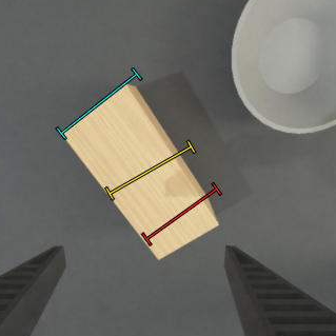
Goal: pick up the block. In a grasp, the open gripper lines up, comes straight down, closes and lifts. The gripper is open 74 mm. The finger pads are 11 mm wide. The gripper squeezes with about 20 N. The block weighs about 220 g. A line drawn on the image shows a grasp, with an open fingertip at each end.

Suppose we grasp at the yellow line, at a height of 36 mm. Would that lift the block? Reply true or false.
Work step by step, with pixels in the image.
Open fingertips: (109, 193) and (191, 146)
Way in: clear.
The fingers overlap it by 25 mm from their tips.
Width at the pads: 53 mm
Once gripped, the pads press on it head-on.
Weight: about 220 g
Center of mass: (146, 170), 2 mm horizontally from the middle of where it's gripped
The pads can hold that.
Answer: true
